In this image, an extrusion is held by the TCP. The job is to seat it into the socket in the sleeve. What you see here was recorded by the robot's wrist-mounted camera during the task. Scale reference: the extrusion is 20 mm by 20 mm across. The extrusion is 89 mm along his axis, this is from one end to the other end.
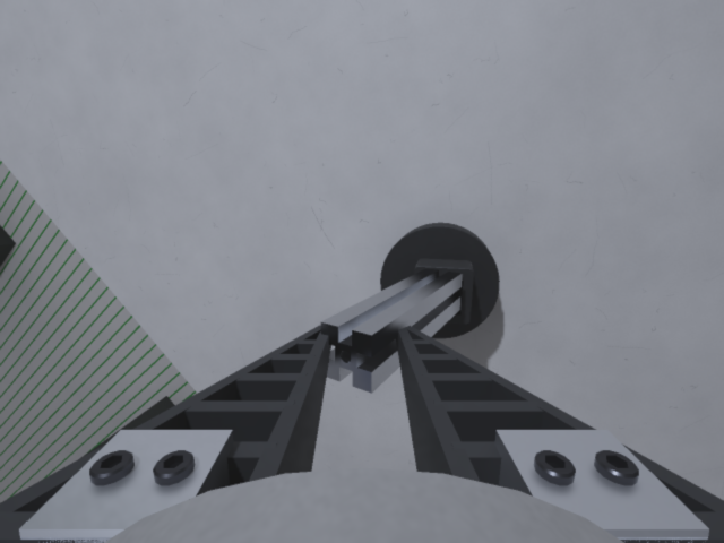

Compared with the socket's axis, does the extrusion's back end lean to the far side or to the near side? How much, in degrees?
far side, 1 degree
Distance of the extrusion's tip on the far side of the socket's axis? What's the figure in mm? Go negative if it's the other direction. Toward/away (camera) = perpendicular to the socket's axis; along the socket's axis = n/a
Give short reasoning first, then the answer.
Tip at (442, 288), socket at (442, 295)
Gap along the axis ≈ 3.8 mm
Pushed straight in, it lands at (442, 287)
Its miss has a component of 8.5 px to the near side
Scale that way ≈ 1.75 px/mm
Offset = 8.5 / 1.75 = 4.9 mm
Final answer: -4.9
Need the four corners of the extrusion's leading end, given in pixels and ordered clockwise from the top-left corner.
(425, 268), (462, 273), (459, 309), (424, 303)
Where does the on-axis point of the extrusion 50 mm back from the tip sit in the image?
(400, 318)
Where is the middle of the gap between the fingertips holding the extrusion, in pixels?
(364, 332)
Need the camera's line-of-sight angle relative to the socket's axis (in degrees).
17 degrees
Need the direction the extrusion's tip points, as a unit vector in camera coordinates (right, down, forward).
[0.54, -0.21, 0.82]
